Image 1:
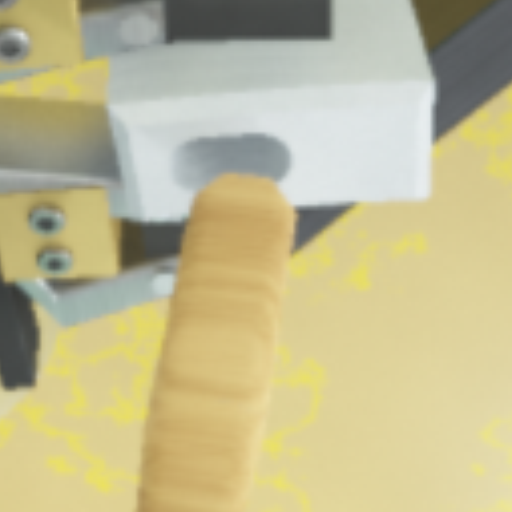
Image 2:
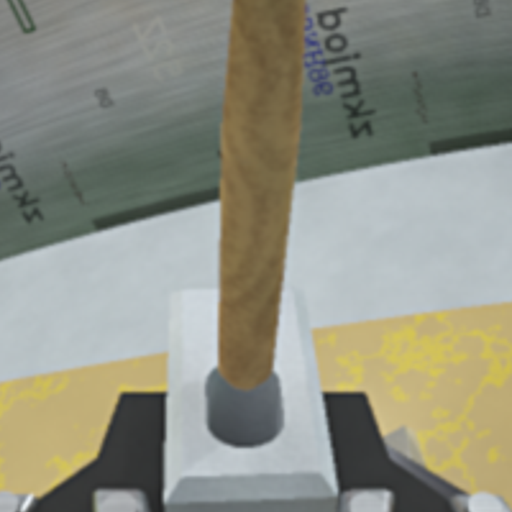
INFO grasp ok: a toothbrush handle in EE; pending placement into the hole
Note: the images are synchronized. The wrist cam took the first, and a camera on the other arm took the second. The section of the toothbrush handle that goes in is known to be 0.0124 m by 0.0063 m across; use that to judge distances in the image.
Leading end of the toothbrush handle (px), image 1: (247, 186)
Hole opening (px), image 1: (230, 163)
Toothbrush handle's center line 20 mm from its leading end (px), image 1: (225, 311)
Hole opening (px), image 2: (244, 400)
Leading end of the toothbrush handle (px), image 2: (245, 364)
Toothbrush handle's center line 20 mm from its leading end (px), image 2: (254, 240)
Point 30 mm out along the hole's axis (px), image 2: (243, 177)
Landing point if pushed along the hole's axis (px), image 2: (245, 390)
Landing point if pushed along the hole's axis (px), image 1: (245, 164)
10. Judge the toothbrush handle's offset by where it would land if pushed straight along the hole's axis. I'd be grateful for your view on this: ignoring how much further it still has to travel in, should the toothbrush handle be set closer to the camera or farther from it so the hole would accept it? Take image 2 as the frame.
closer
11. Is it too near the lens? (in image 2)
No
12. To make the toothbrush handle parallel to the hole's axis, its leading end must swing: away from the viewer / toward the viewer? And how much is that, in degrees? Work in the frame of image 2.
Toward, 10°
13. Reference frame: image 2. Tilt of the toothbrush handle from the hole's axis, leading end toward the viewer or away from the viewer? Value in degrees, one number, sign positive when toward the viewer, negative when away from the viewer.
-10
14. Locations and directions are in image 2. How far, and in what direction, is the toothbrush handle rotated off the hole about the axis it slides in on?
6 degrees clockwise
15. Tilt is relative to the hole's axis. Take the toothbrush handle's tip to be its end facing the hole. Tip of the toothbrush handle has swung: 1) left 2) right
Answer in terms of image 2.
1
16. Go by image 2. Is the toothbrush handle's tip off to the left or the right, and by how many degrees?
The left, 2°
